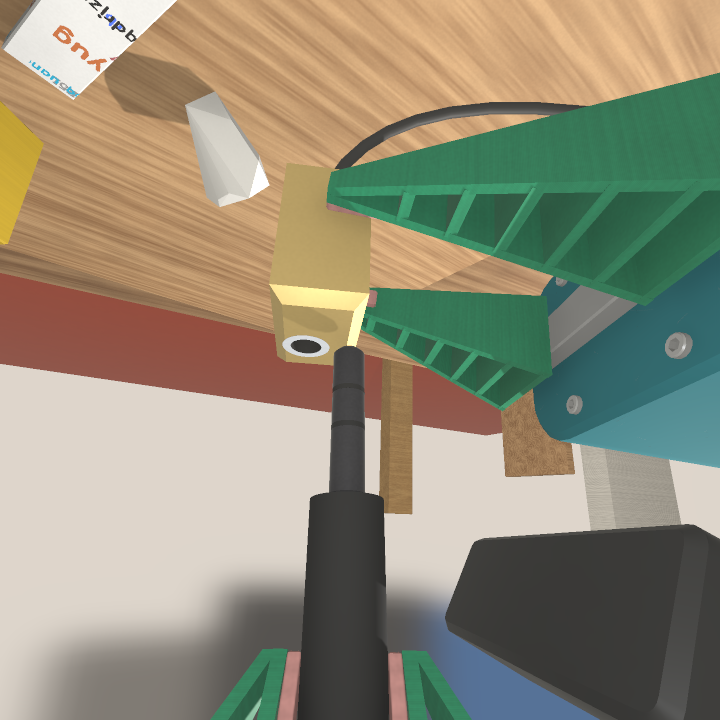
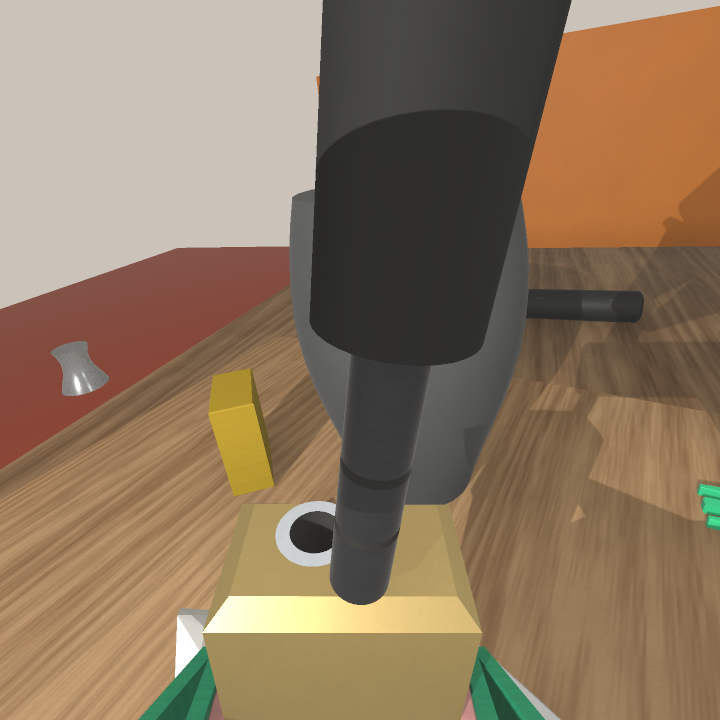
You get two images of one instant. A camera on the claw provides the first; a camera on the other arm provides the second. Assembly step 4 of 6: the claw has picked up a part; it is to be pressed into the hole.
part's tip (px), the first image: (349, 351)
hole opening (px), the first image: (306, 346)
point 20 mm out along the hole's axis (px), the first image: (297, 435)
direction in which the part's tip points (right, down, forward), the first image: [0.00, -0.87, 0.49]
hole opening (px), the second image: (315, 531)
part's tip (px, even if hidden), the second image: (358, 581)
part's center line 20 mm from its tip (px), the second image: (380, 431)
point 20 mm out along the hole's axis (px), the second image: (310, 399)
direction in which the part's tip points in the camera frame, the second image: [-0.09, 0.88, 0.47]
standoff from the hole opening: 3 mm
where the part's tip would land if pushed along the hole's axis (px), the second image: (358, 599)
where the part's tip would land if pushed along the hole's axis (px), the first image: (349, 338)
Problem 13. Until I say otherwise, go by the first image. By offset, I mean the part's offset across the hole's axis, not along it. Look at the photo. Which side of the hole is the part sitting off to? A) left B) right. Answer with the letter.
B
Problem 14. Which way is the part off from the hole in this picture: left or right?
right
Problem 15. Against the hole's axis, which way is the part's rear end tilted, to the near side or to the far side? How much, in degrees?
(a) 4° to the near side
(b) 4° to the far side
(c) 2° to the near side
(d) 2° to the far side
a
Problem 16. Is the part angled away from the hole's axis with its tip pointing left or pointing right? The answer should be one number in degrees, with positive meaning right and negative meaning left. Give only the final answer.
-1
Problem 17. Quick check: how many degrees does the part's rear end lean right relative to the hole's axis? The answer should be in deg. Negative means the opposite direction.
1
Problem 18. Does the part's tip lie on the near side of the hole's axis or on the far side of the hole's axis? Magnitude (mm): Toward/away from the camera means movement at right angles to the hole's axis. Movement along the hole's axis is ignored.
near side, 5 mm
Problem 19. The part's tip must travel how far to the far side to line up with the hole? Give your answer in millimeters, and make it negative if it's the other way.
5
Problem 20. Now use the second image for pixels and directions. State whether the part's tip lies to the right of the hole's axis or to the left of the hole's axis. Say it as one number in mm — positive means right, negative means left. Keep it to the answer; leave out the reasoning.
5
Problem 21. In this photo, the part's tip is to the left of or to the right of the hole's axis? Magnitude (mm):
right, 5 mm
